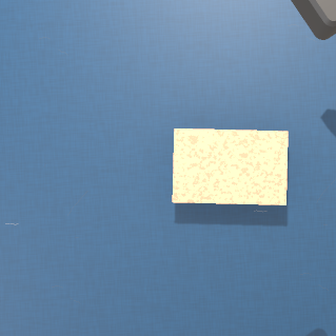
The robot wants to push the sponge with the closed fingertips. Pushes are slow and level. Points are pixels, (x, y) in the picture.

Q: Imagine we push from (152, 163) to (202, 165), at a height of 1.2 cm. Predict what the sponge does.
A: It slides along with almost no turn.

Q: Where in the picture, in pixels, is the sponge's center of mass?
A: (230, 165)

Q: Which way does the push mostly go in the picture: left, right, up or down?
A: right
